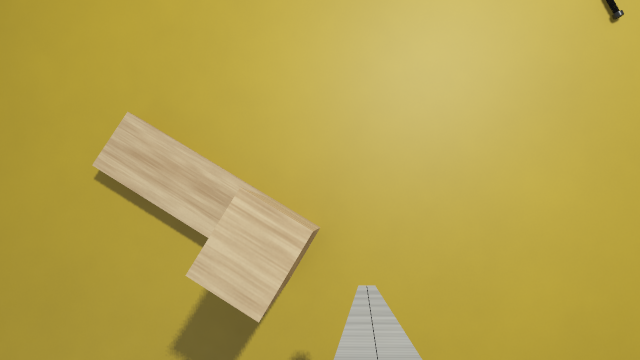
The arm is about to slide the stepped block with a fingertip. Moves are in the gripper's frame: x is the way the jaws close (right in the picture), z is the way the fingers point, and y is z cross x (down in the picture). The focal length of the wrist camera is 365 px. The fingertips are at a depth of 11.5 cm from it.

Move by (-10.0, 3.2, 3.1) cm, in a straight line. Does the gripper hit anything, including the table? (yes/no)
yes
